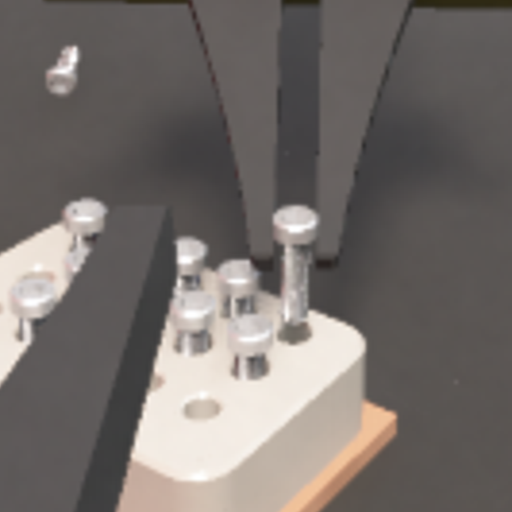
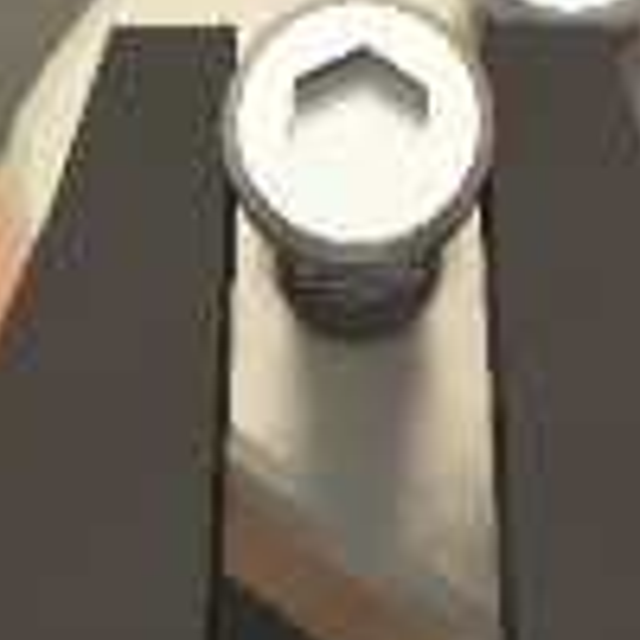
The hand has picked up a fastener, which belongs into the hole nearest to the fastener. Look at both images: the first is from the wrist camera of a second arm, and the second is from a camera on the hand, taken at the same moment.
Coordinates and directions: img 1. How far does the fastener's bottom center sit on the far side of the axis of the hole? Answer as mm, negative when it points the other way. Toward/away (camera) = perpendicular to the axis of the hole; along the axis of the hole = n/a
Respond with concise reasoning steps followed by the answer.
Bottom at [294, 316], hole at [294, 332]
Gap along the axis ≈ 4.1 mm
Pushed straight in, it lands at [293, 332]
Its miss has a component of 0.2 px to the near side
Scale that way ≈ 2.75 px/mm
Offset = 0.2 / 2.75 = 0.1 mm
Answer: -0.1

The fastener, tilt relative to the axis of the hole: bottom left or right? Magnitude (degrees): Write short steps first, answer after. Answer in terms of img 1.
Bottom at [294, 316]
20 mm back along its center line: [295, 233]
If it were straight, that would be at [295, 233]
The difference has a component of 0.1 px right
At about 4.88 px/mm, that's 0.1 / 4.88 = 0.0 mm
Its back end leans asin(0.0 / 20) = 0° that way
Answer: 0°

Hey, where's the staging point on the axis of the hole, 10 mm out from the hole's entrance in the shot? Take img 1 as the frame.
[294, 292]

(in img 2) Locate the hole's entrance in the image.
[358, 253]

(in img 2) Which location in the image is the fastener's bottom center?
[359, 236]

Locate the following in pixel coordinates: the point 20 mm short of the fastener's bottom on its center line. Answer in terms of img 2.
[358, 144]

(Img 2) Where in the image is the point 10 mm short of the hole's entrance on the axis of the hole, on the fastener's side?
[357, 214]

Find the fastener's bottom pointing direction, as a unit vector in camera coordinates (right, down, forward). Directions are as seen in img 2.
[-0.02, 0.36, 0.93]

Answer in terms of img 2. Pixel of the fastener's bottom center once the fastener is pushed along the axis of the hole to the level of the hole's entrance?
[359, 252]
